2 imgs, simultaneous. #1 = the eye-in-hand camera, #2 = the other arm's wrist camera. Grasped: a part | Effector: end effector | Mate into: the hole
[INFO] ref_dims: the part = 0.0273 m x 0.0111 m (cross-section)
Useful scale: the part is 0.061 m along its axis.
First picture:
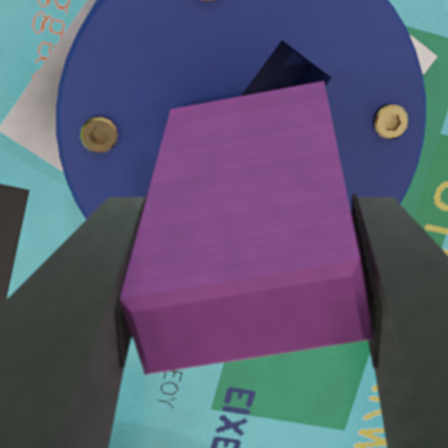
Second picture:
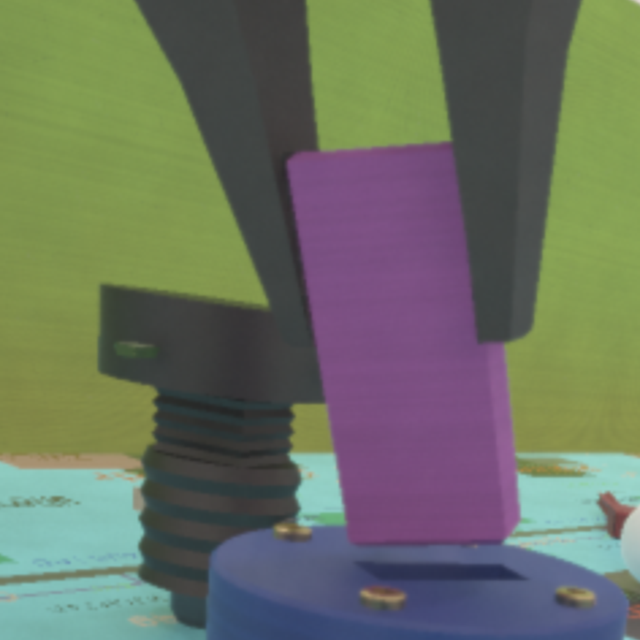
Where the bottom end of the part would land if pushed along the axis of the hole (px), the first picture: (248, 116)
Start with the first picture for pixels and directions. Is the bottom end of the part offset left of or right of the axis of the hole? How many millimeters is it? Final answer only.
Left, 2.4 mm
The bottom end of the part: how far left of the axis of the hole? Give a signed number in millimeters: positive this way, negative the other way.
2.4
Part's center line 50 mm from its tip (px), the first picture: (249, 274)
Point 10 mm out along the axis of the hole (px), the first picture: (270, 131)
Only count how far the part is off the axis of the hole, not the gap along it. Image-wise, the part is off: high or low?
High
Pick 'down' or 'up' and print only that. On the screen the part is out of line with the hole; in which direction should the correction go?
down
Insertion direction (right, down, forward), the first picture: [-0.16, -0.26, 0.95]
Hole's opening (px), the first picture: (261, 120)
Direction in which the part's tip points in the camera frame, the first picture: [0.00, -0.44, 0.90]
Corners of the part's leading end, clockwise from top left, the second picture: (358, 546), (376, 531), (514, 529), (502, 544)
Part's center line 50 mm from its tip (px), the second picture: (396, 223)
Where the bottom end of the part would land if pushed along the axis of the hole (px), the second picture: (434, 567)
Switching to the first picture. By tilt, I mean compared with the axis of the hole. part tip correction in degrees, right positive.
-9
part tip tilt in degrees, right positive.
9
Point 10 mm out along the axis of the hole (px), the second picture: (450, 513)
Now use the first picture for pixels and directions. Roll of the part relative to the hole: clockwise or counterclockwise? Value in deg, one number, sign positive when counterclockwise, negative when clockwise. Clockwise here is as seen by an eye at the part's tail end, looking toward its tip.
-41
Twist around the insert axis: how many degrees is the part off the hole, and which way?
41°, clockwise
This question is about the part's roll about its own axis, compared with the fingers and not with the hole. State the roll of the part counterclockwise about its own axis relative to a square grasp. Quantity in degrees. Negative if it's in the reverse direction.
11
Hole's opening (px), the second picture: (443, 571)
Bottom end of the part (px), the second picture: (437, 537)
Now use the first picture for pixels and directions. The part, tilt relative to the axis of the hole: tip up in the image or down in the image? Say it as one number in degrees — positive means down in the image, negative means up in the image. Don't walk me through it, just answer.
-11
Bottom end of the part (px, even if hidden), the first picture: (252, 121)
